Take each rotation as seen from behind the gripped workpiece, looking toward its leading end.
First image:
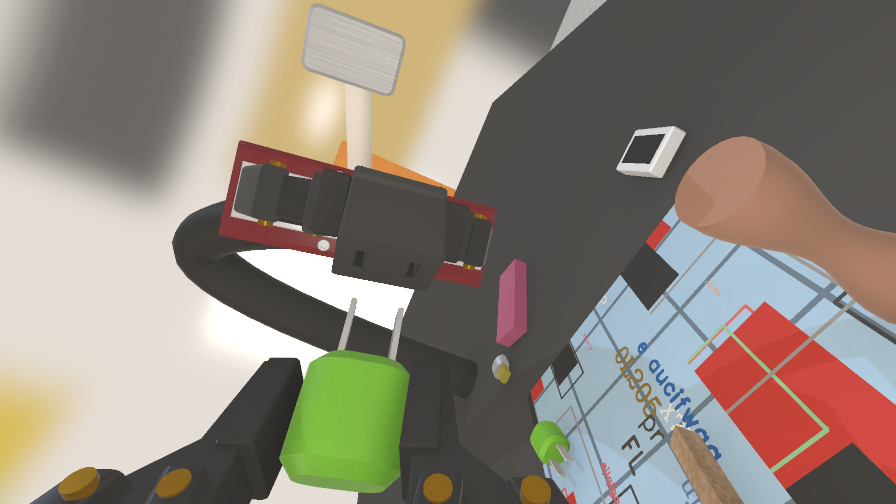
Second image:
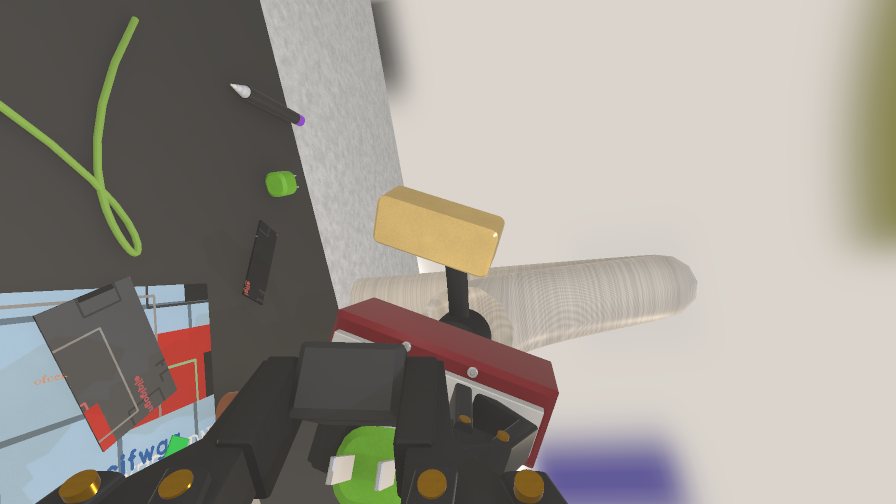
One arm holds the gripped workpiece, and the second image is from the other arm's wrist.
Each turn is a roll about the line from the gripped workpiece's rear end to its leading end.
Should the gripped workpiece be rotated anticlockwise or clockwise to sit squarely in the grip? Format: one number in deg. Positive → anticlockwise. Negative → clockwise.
15

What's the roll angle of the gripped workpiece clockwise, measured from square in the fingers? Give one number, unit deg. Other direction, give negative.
15

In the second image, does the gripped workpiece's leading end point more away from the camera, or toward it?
toward
